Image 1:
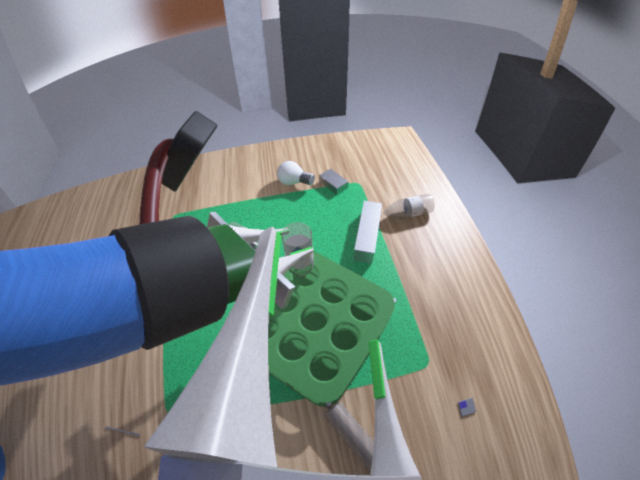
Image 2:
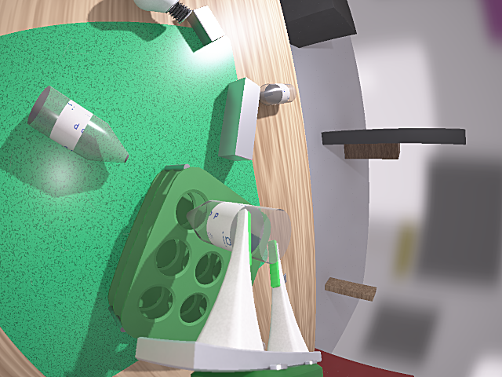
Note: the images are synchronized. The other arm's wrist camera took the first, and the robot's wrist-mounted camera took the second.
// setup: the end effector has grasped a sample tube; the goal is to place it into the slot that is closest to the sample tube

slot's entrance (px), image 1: (305, 274)
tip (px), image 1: (301, 276)
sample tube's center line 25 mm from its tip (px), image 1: (300, 263)
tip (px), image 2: (190, 215)
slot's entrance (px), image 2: (192, 211)
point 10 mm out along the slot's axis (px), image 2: (201, 213)
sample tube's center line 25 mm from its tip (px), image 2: (213, 221)
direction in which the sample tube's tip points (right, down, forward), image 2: [-0.75, -0.05, 0.65]
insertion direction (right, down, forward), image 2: [-0.75, -0.05, 0.65]
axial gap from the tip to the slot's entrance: 1 mm
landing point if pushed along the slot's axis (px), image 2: (189, 215)
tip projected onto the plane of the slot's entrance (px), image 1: (301, 276)
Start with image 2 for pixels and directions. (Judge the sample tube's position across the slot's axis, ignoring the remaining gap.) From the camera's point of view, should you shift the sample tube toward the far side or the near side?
The far side
